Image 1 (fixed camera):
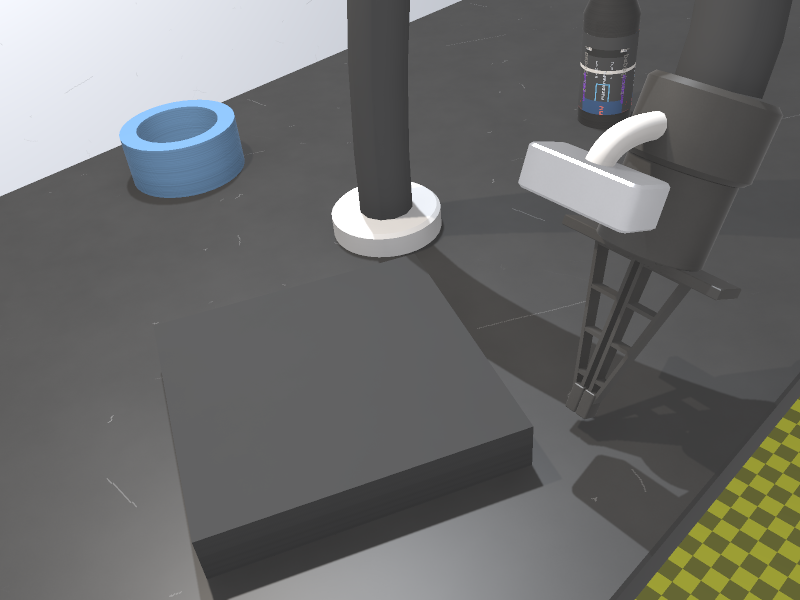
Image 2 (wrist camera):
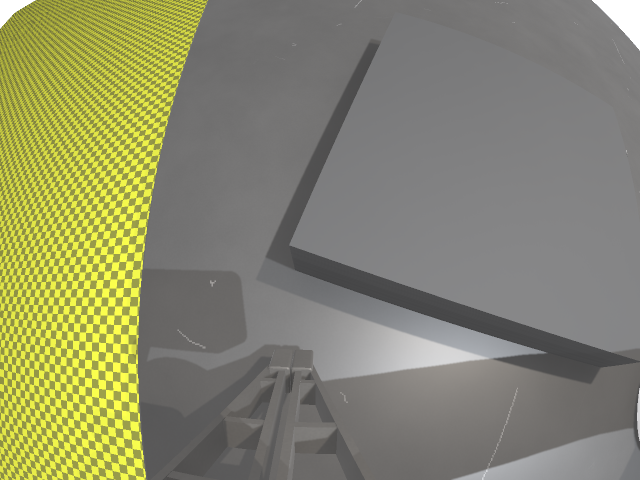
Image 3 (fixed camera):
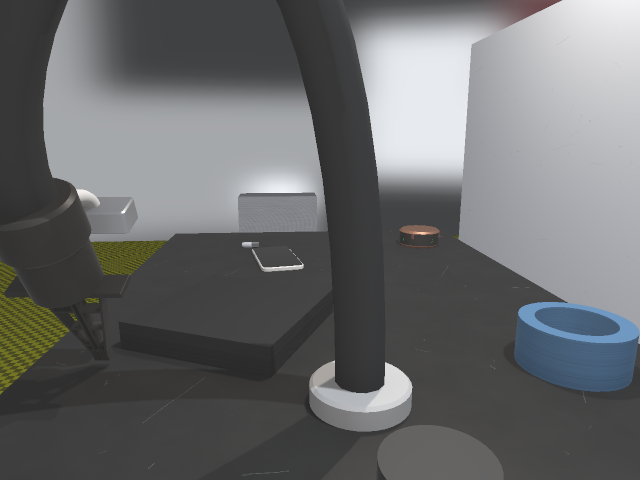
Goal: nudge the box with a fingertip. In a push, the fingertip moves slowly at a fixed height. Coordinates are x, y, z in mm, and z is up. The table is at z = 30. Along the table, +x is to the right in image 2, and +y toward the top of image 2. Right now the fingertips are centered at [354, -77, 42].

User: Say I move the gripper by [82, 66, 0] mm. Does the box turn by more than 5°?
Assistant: No
